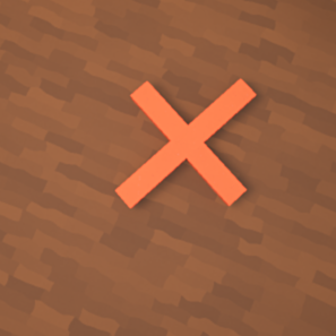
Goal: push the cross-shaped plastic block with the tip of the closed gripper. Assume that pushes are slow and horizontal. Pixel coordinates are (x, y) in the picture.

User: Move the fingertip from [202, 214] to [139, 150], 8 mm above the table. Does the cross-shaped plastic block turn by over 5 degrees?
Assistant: Yes.
